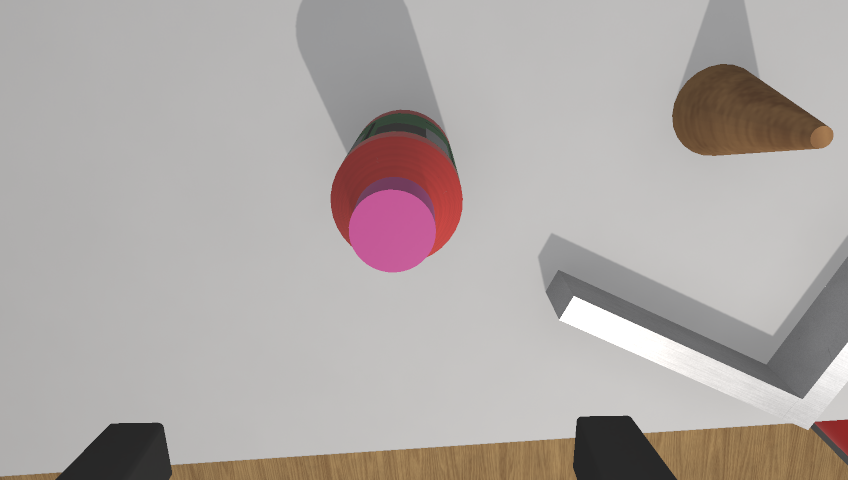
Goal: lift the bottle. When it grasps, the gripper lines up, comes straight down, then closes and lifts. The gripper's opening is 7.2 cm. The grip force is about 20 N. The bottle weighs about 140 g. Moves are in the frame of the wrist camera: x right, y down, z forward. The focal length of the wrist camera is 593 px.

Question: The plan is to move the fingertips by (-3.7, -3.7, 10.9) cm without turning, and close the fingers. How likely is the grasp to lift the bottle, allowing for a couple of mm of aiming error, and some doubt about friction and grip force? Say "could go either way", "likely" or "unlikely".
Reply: unlikely

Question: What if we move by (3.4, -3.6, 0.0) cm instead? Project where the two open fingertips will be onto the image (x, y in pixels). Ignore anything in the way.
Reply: (360, 245) and (767, 239)

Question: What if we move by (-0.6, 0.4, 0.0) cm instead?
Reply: (132, 472) and (538, 466)

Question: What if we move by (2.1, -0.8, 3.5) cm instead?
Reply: (319, 363) and (623, 358)
